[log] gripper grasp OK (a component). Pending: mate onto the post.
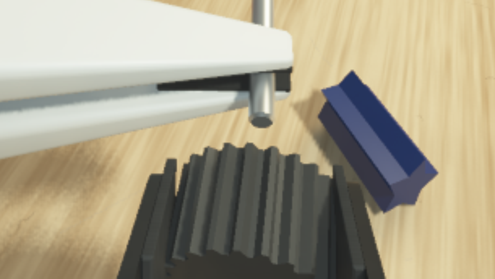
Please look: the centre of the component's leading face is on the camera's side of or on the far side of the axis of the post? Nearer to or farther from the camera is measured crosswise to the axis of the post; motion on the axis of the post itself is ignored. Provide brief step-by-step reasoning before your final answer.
Leading end at (258, 185), post at (261, 122)
Gap along the axis ≈ 12.8 mm
Pushed straight on, it lands at (258, 129)
Its miss has a component of 6.8 px away from the camera
Scale that way ≈ 2.32 px/mm
Offset = 6.8 / 2.32 = 2.9 mm
=> Far side
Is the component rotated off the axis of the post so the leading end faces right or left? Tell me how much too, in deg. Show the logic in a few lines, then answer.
Leading end at (258, 185)
10 mm back along its center line: (252, 235)
If it were straight, that would be at (257, 236)
The difference has a component of 4.7 px left
At about 4.8 px/mm, that's 4.7 / 4.8 = 1.0 mm
Its rear end leans asin(1.0 / 10) = 6° that way, so its leading end points right
=> Right, 6 deg
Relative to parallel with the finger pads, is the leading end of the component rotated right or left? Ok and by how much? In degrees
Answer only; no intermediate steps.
Right, 6 deg
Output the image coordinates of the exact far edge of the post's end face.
(261, 128)
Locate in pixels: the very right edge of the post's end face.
(272, 122)
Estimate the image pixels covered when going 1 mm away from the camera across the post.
2.3
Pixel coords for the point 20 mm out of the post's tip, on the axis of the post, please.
(260, 214)
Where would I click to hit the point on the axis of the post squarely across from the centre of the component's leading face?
(261, 179)
